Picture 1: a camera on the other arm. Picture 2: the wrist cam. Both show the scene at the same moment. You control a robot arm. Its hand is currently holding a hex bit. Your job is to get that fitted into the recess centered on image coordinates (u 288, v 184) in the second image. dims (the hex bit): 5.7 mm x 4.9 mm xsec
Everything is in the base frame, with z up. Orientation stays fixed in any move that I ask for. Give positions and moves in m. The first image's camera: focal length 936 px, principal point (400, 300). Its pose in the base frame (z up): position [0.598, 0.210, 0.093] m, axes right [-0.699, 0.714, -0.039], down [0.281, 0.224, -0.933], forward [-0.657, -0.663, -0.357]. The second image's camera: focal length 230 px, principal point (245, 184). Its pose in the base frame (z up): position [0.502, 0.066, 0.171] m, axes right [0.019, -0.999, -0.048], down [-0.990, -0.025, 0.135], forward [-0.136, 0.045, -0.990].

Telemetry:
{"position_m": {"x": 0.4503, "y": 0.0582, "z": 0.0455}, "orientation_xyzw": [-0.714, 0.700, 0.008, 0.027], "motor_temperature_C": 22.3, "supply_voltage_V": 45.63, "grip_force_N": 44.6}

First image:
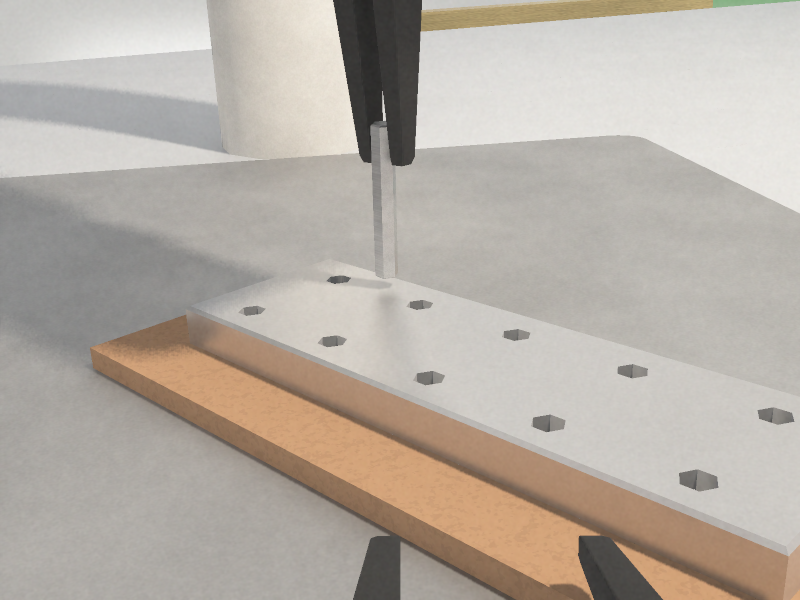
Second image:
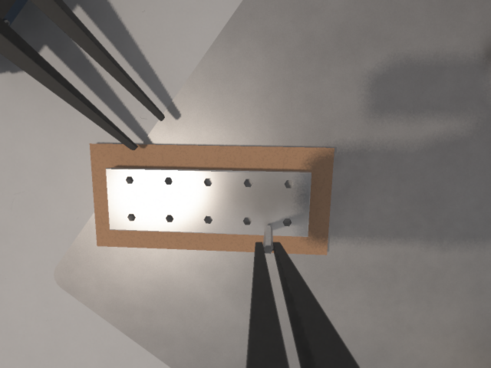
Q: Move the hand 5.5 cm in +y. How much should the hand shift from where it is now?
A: {"x": 0.0000, "y": 0.0550, "z": 0.0000}
